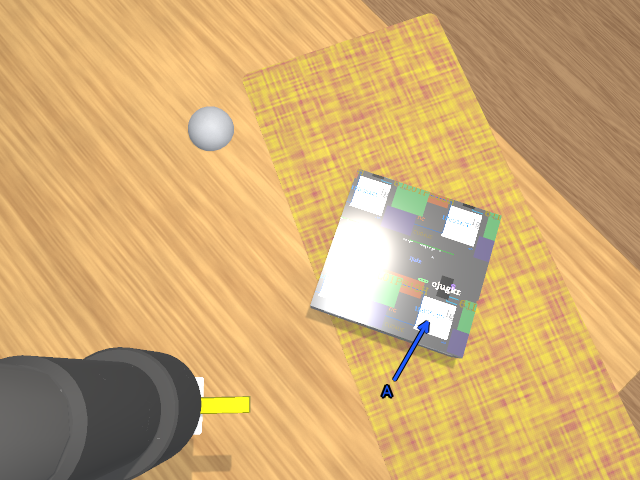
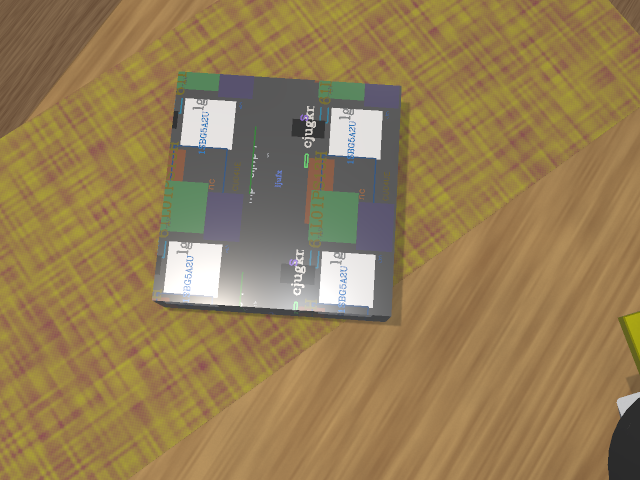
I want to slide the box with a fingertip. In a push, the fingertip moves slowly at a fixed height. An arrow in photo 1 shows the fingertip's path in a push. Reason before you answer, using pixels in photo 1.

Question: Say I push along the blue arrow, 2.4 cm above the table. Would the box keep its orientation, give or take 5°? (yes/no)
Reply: Center of mass: (404, 262)
Path: (394, 379) to (427, 322)
Looking along the push, its line passes 4.4 cm right of the center of mass.
Pushing on the right turns it counterclockwise.
Answer: no
